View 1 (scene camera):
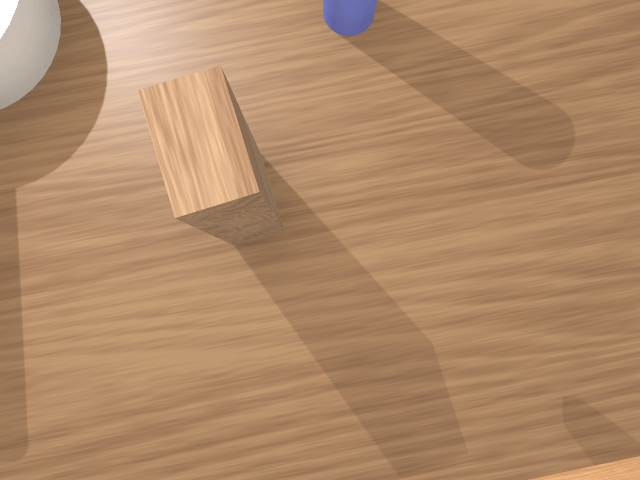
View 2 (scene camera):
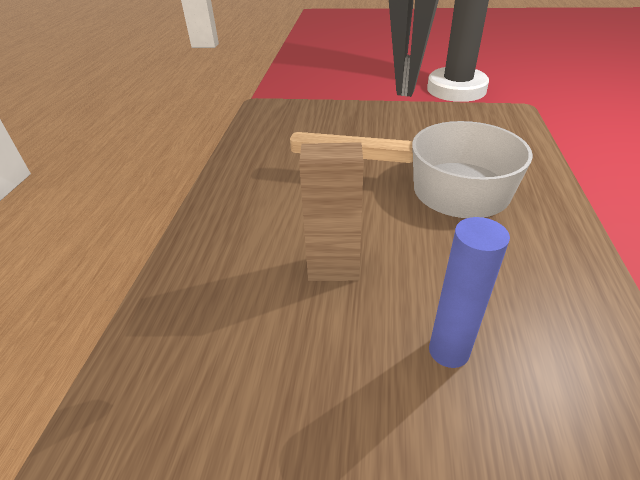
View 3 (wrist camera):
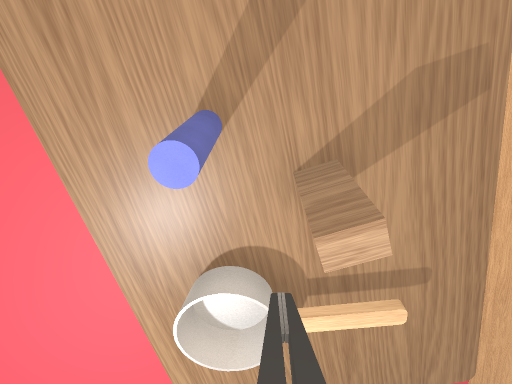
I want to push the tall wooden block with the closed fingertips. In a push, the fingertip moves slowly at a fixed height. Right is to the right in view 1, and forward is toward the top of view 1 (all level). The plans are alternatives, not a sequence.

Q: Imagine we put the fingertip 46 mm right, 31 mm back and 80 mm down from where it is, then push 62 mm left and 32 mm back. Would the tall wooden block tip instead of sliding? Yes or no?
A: Yes

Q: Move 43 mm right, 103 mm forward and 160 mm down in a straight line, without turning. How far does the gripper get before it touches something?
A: About 112 mm

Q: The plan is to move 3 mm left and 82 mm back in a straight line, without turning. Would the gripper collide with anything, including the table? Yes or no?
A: No

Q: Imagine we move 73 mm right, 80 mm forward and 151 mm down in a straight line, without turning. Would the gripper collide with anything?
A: Yes
